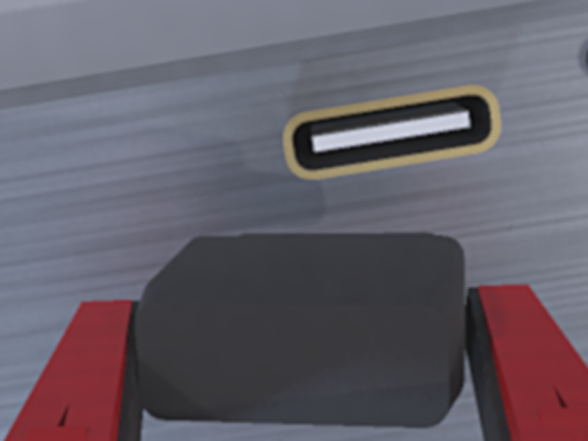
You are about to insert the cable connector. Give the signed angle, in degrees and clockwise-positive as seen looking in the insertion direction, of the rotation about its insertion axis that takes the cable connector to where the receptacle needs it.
-7°

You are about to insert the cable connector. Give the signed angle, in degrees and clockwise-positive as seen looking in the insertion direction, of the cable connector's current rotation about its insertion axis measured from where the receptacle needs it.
+7°

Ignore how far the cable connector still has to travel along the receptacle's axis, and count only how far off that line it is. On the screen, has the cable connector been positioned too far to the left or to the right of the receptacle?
It has been positioned too far to the left.

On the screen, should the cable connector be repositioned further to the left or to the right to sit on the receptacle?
It should be repositioned further to the right.

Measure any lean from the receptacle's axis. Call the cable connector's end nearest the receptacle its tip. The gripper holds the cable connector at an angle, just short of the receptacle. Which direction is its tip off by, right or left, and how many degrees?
Right, 10 degrees

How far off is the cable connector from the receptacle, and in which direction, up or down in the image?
11 mm down
